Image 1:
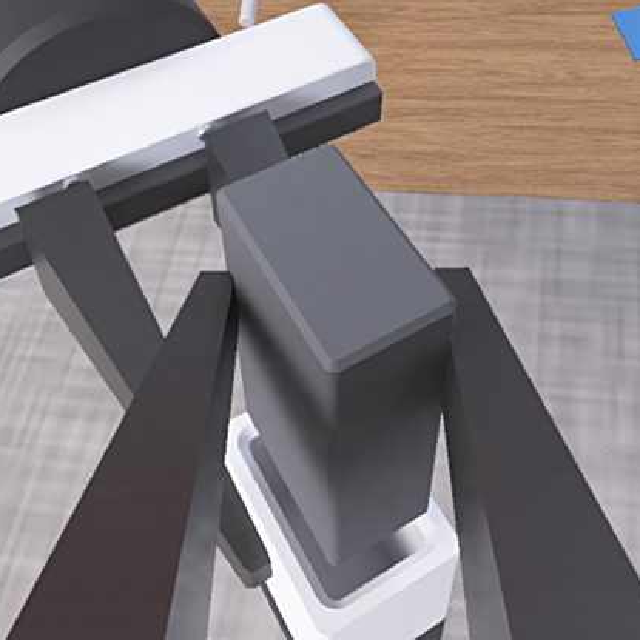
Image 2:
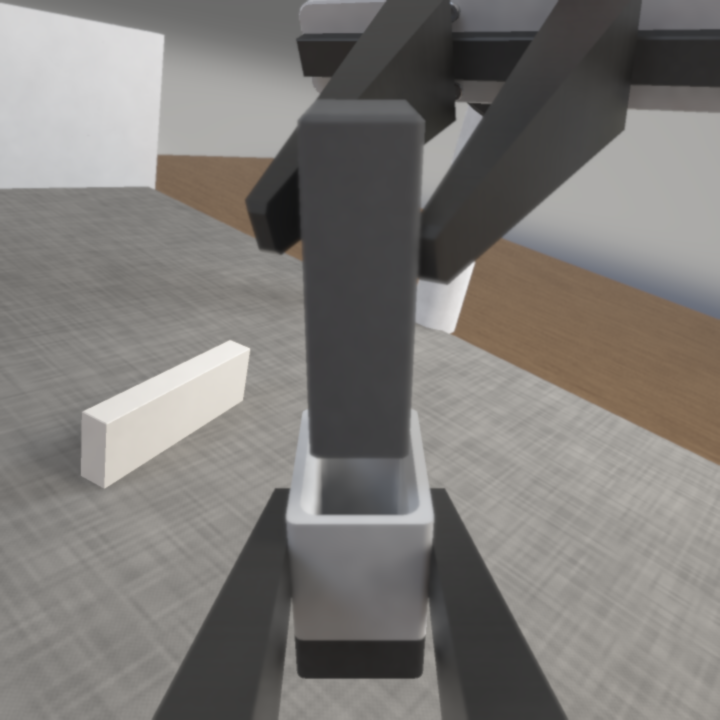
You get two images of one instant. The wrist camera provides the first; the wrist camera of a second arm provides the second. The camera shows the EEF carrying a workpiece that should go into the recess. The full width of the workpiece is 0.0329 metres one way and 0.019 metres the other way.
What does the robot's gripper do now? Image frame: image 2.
It's lined up and straight, so slide it straight in.

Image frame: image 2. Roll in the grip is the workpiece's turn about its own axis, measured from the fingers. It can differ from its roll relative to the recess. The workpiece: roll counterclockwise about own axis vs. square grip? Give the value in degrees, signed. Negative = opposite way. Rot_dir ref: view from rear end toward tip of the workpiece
29.4

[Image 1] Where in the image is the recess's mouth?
x=333, y=486

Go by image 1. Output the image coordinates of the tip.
x=334, y=458

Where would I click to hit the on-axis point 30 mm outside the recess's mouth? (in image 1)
x=332, y=402

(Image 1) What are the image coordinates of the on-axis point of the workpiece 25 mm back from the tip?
x=333, y=384

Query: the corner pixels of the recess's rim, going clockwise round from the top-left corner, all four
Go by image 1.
x=244, y=437, x=335, y=388, x=430, y=539, x=332, y=601

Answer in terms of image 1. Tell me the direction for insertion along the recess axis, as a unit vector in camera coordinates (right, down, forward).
[-0.02, 0.73, 0.68]

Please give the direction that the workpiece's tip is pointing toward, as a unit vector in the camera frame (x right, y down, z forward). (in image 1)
[-0.02, 0.73, 0.69]

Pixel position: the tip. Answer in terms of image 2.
x=359, y=416

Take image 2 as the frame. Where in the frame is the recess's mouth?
x=360, y=458

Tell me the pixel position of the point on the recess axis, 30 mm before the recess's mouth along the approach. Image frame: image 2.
x=360, y=334

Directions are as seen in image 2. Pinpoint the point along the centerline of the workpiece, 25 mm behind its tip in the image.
x=359, y=306

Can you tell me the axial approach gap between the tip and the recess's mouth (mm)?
10.9

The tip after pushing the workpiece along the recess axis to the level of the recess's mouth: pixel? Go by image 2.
x=359, y=458

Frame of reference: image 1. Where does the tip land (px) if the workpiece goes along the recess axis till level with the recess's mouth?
x=334, y=486

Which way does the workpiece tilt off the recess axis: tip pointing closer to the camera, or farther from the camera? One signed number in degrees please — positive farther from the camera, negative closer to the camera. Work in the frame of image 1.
0.5

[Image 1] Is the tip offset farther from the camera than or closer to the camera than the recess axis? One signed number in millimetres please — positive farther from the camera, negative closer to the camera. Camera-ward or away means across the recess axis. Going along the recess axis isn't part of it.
0.1
